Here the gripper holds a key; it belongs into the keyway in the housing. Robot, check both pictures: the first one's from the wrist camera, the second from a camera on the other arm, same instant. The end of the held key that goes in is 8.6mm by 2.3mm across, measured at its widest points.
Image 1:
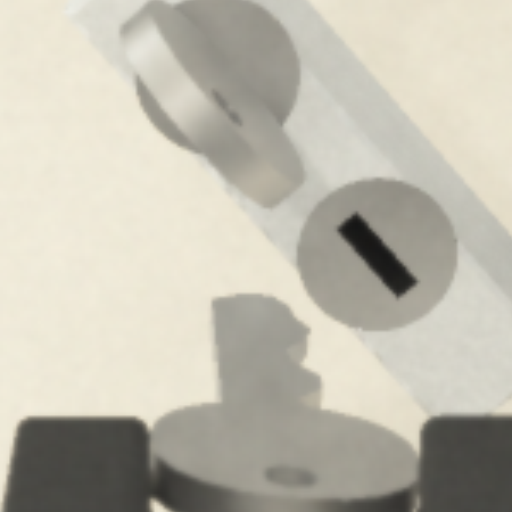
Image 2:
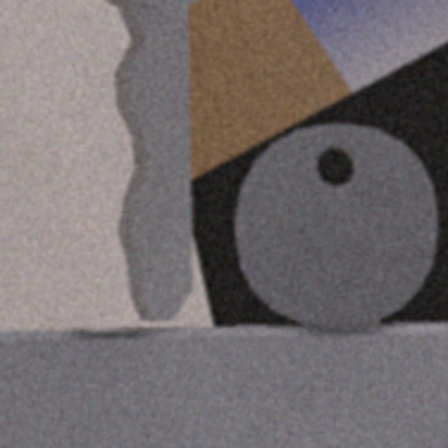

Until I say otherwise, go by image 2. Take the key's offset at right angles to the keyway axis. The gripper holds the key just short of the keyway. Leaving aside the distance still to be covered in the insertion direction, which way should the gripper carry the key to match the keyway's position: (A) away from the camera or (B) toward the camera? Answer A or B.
B
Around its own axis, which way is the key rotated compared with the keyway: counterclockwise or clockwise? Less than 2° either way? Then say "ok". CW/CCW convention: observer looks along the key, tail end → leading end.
Counterclockwise
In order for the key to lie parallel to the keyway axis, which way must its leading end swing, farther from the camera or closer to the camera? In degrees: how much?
4° closer
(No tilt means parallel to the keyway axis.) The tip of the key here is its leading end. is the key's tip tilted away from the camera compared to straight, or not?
yes
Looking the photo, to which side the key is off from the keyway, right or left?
Right
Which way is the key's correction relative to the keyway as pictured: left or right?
Left
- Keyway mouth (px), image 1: (377, 255)
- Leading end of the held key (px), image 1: (256, 305)
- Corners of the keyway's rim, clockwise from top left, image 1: (335, 228), (356, 211), (419, 282), (397, 299)
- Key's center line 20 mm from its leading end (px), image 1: (267, 374)
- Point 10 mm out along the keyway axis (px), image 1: (382, 291)
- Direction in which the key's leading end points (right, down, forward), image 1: [-0.06, -0.30, 0.95]
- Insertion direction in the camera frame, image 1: [0.00, -0.35, 0.94]
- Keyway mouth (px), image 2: (117, 329)
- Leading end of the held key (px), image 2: (156, 320)
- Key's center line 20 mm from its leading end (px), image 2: (152, 131)
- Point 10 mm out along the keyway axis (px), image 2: (115, 229)
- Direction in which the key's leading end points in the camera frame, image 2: [0.02, 0.98, 0.21]
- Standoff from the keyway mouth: 0.7 mm
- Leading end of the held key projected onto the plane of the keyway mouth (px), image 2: (156, 326)
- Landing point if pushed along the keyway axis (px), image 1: (256, 303)
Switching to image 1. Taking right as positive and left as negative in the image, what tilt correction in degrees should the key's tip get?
3°
